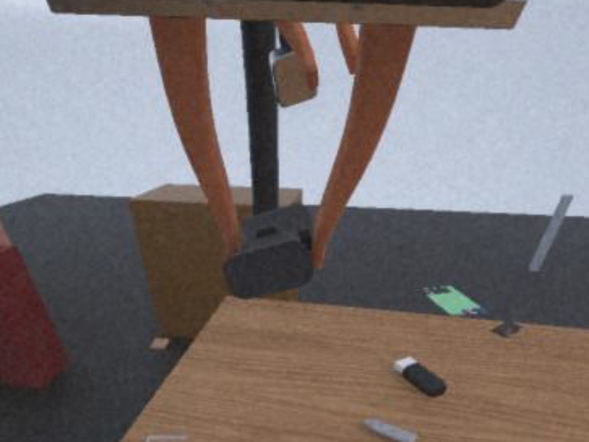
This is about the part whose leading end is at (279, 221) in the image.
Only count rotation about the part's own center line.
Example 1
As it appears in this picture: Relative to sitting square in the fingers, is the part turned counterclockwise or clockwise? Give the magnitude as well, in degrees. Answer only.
19° counterclockwise
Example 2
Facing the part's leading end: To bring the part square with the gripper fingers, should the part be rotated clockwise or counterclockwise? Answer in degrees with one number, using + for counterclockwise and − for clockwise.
19
